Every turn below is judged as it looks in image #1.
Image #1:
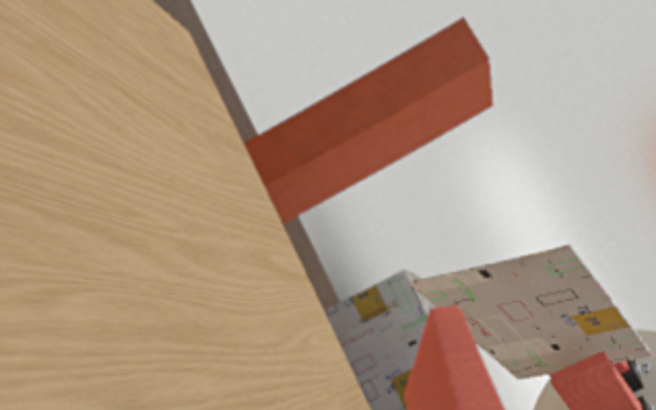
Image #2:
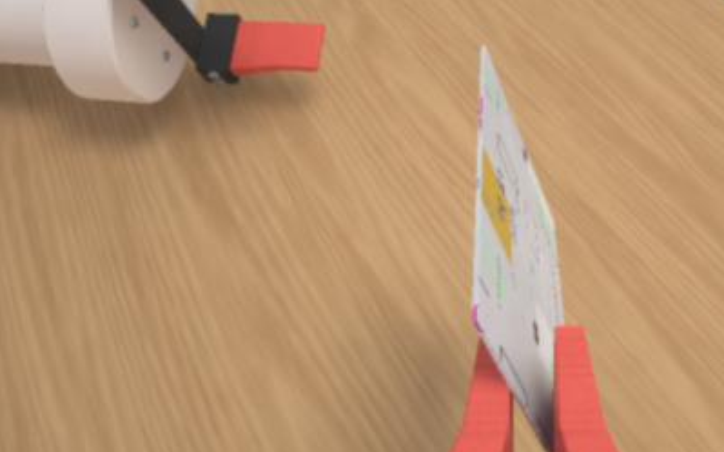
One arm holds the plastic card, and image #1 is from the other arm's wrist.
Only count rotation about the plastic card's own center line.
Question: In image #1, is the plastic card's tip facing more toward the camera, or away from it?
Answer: Toward
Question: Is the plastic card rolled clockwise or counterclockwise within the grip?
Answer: Clockwise
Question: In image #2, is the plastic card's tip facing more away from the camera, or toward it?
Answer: Away
